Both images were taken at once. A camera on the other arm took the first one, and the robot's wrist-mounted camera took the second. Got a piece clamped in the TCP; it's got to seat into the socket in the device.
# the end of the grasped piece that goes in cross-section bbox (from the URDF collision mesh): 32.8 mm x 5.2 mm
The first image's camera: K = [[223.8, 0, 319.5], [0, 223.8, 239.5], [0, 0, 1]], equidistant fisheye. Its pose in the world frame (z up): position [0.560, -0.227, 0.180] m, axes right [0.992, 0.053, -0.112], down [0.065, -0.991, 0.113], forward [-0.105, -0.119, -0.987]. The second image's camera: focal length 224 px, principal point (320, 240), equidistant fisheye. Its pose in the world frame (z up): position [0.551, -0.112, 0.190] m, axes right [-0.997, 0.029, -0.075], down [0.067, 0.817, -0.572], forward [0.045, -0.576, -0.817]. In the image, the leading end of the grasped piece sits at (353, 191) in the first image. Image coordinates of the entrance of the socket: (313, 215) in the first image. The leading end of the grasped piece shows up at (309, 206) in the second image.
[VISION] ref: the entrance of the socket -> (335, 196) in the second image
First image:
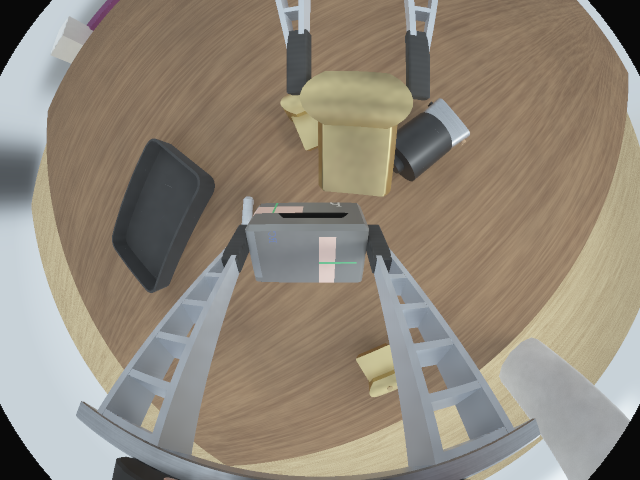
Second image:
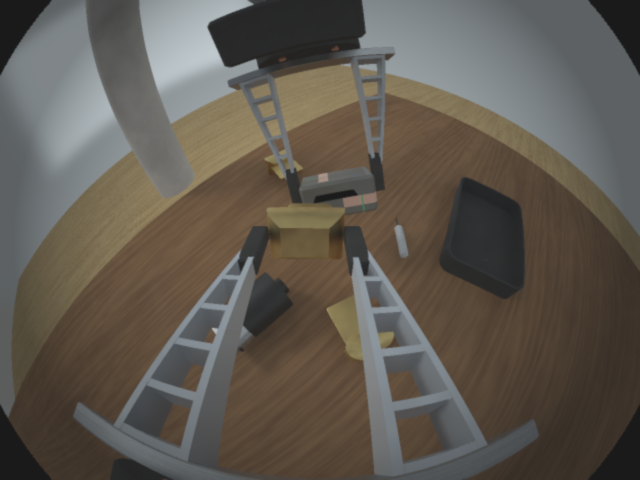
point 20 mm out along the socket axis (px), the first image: (312, 172)
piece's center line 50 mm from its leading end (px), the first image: (358, 75)
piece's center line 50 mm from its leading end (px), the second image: (304, 242)
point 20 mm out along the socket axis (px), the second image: (336, 205)
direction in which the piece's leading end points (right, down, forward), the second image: [0.01, -0.48, 0.88]
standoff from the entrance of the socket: 11.5 mm
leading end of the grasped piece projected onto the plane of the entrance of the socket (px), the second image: (310, 201)
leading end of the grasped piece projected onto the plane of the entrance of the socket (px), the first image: (352, 215)
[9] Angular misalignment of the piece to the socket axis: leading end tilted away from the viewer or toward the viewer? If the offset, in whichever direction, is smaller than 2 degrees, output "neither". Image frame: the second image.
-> neither
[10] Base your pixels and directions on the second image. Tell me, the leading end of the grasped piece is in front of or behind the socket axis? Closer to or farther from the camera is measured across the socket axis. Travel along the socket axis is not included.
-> behind
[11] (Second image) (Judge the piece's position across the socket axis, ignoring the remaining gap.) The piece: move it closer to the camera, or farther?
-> Closer
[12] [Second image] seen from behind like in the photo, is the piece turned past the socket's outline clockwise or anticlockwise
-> clockwise
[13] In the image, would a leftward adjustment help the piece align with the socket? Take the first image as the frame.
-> Yes
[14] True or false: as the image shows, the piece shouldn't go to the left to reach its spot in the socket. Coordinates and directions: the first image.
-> False
